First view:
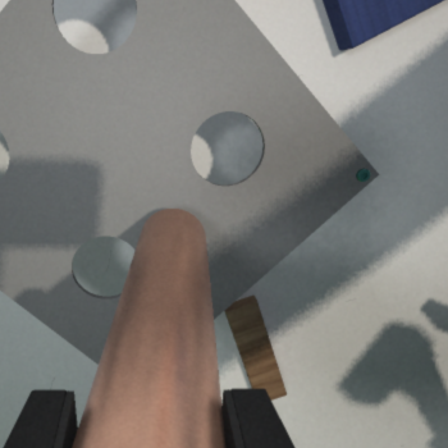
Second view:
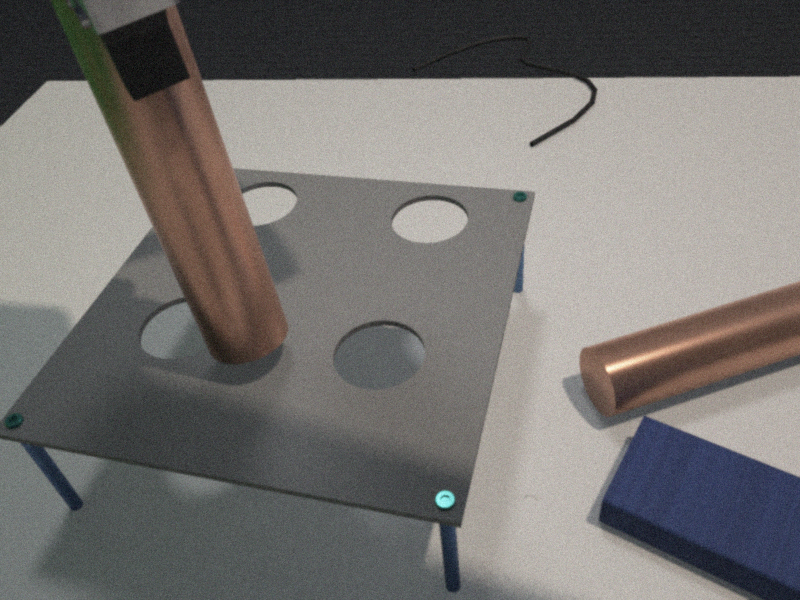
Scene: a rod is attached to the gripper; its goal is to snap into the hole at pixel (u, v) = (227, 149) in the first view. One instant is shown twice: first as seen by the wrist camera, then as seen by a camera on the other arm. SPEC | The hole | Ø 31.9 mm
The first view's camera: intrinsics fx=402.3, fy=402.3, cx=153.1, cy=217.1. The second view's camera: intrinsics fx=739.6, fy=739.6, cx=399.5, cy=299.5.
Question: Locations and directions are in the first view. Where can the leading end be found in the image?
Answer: (173, 239)

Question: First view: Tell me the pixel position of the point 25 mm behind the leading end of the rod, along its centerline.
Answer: (170, 265)

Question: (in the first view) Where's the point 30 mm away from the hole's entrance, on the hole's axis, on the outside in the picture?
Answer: (247, 162)

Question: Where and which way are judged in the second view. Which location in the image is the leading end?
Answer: (248, 336)

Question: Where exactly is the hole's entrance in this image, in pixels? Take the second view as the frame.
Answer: (378, 353)

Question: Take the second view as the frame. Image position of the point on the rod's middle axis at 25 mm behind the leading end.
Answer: (224, 277)

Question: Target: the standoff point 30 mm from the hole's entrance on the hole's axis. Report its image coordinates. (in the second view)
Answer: (368, 290)

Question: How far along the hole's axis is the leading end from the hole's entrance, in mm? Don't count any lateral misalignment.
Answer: 10 mm

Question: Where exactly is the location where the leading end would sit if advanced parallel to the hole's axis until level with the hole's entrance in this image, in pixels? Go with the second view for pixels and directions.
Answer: (255, 355)

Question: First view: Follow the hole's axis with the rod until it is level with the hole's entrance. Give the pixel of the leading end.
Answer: (170, 231)

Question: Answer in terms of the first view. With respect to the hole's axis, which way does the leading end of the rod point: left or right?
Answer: Right

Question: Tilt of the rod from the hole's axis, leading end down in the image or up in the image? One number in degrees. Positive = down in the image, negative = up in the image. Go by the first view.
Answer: -1

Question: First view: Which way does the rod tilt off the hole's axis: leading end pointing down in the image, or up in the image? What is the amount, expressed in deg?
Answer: Up, 1°

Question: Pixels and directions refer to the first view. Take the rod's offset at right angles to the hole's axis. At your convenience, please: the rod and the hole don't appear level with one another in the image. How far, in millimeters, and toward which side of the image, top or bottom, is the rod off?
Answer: Toward the bottom, 37 mm

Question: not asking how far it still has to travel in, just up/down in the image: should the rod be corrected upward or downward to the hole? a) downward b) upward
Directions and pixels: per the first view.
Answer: b
